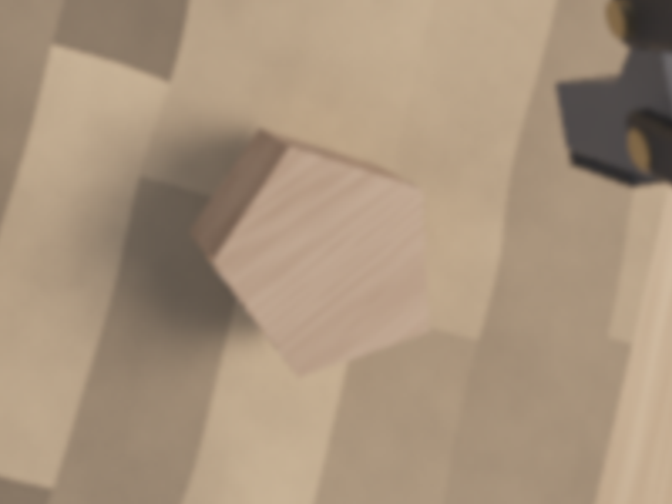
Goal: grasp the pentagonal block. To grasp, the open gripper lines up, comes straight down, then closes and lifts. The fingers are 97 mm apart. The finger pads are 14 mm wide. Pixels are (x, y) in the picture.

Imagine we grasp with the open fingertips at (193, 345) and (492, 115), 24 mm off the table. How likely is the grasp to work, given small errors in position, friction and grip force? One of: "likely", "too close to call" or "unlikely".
likely
